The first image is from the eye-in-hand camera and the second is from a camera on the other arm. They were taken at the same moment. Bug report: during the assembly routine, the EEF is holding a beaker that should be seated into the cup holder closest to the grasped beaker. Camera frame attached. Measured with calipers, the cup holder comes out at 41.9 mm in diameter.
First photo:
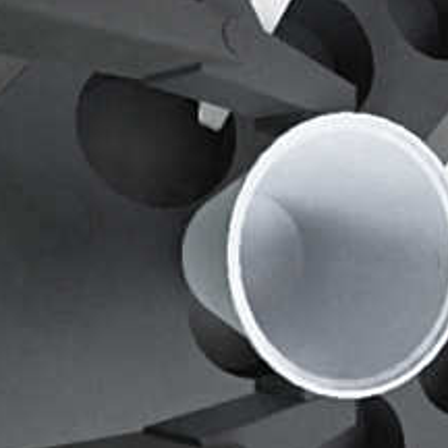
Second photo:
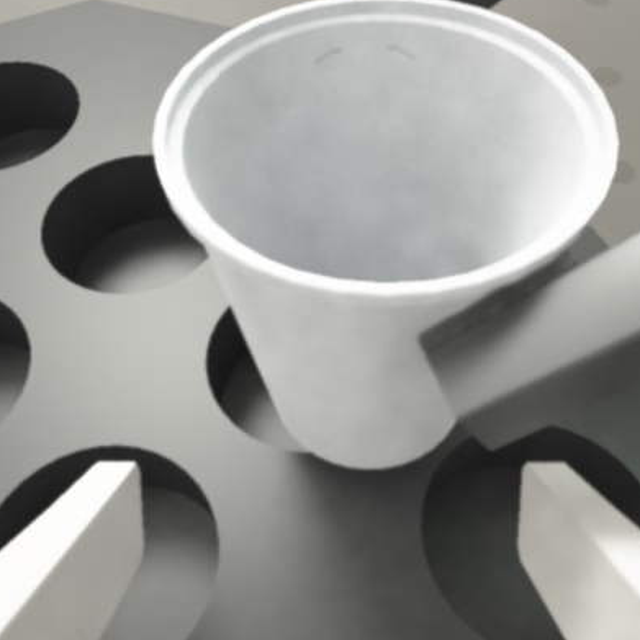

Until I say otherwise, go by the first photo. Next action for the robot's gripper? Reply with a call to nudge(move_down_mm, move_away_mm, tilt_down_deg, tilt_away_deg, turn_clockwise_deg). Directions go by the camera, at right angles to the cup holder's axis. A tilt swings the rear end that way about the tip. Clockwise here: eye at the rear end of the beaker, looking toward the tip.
nudge(13.3, 6.6, -3, 0, 0)
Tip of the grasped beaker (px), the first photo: (246, 255)
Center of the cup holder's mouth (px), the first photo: (260, 303)
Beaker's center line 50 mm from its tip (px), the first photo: (343, 255)
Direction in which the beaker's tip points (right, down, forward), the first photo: [-0.47, 0.00, 0.88]
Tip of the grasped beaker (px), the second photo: (367, 381)
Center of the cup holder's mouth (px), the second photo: (310, 354)
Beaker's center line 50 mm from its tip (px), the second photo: (379, 162)
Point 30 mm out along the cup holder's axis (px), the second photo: (306, 258)
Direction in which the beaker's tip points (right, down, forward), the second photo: [0.03, 0.55, 0.84]
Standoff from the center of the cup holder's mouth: 7.7 mm
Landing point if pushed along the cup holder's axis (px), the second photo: (365, 400)
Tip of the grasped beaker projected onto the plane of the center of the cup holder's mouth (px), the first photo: (236, 256)

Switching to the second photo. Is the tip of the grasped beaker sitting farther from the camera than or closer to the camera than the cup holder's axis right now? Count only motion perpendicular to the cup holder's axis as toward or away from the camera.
Closer

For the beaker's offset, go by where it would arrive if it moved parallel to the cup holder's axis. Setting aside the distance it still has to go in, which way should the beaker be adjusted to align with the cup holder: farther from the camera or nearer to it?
Farther

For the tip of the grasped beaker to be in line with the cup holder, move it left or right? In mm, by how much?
Left, 10.9 mm

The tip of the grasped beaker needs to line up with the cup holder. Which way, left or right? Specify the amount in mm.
Left, 10.9 mm
